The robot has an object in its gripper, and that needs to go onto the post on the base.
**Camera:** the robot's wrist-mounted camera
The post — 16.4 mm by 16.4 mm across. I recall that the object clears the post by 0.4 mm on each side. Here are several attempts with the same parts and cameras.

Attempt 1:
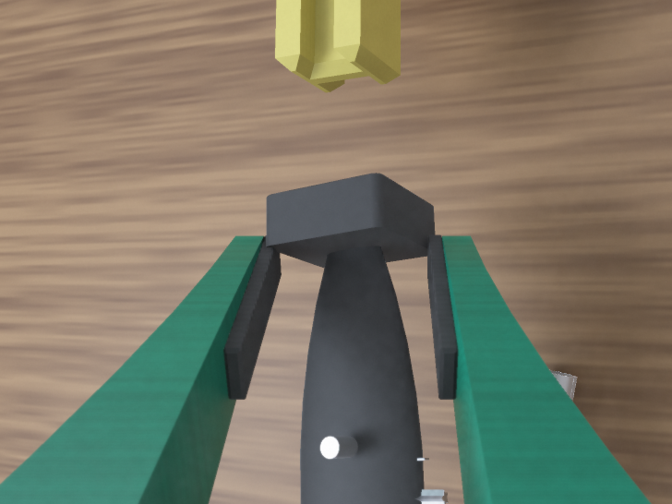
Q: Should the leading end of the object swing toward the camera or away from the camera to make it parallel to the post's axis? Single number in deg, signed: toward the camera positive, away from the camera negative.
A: +7.0

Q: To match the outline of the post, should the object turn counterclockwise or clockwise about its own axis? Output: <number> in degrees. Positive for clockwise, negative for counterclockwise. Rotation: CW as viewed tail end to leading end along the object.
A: +2.3

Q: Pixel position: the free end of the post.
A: [339, 77]

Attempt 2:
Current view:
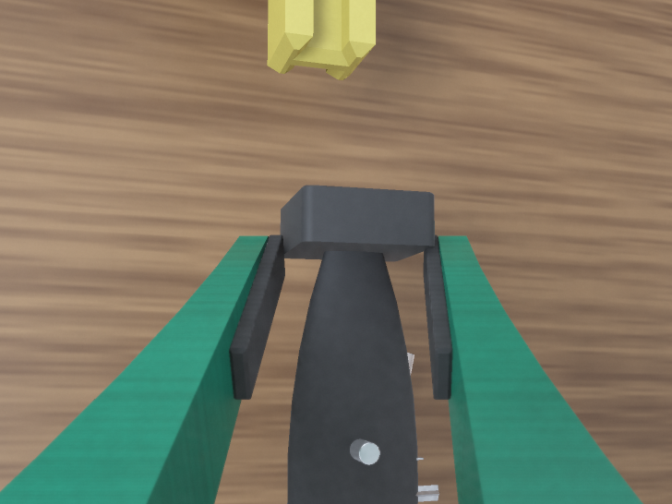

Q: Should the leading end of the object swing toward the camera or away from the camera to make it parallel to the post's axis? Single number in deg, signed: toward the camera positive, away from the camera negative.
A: 0.0

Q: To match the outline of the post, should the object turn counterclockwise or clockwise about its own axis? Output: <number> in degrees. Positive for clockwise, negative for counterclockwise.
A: +1.6

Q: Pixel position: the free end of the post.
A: [319, 65]

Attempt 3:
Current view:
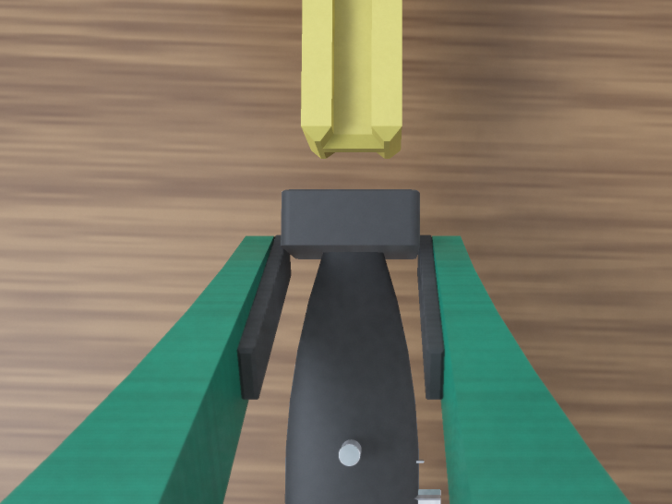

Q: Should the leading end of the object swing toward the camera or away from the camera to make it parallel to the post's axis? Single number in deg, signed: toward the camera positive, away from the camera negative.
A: 0.0

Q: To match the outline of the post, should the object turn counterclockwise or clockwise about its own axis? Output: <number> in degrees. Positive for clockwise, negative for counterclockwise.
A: 0.0

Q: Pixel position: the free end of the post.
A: [353, 150]

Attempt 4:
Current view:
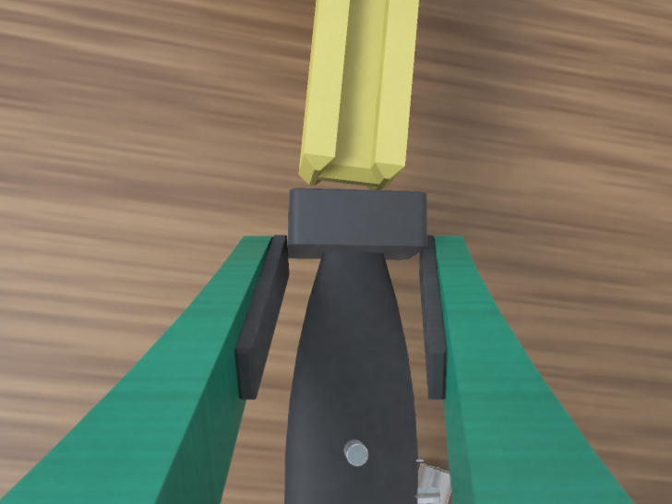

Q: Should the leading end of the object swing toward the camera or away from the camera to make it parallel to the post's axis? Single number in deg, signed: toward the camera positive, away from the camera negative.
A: -0.6

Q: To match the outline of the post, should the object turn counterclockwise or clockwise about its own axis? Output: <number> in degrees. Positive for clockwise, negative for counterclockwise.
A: +1.8

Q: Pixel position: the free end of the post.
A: [348, 181]

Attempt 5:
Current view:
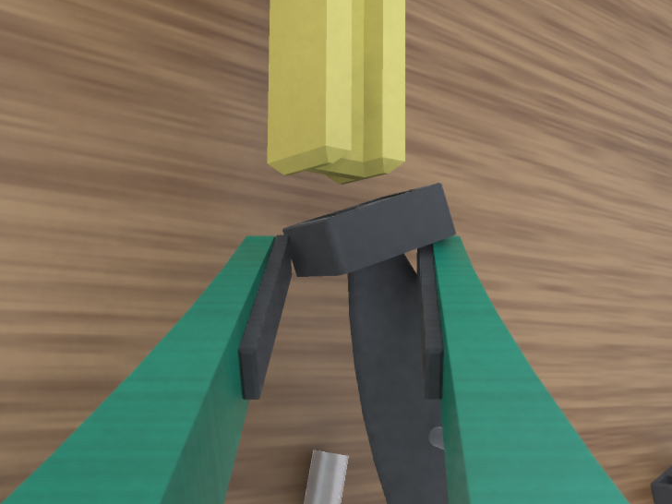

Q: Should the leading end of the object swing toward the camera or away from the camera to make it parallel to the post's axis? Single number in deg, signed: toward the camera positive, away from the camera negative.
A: -11.3

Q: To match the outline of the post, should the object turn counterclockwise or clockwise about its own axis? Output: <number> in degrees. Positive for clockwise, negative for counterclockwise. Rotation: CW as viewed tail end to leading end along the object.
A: +16.2

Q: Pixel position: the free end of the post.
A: [335, 174]
